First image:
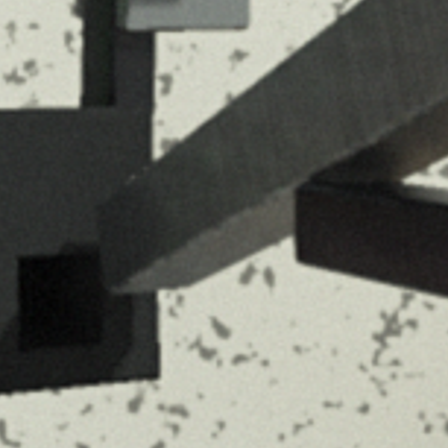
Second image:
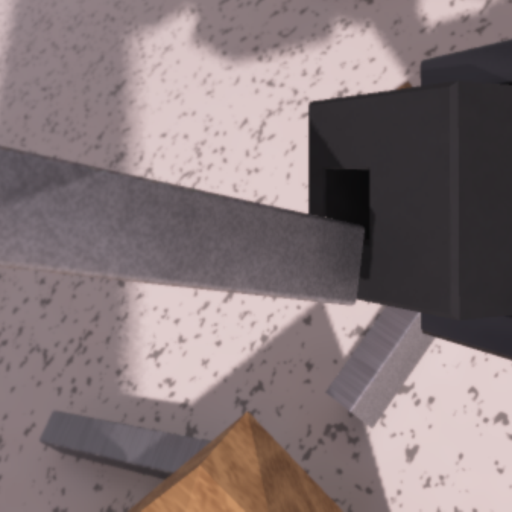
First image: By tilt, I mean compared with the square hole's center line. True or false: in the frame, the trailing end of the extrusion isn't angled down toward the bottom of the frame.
True
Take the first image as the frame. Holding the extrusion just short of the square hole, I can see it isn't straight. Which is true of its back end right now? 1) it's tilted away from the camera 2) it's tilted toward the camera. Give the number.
2
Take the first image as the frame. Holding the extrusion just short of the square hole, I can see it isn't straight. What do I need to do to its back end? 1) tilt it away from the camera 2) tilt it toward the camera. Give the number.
1
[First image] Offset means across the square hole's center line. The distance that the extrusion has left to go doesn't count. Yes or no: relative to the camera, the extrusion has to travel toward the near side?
Yes
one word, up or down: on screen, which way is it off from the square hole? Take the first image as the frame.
up
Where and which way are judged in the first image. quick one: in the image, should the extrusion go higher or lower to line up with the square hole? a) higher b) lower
b
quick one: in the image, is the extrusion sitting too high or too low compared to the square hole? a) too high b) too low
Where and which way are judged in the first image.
a
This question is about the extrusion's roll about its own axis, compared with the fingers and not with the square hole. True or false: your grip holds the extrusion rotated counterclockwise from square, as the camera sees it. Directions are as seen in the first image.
True
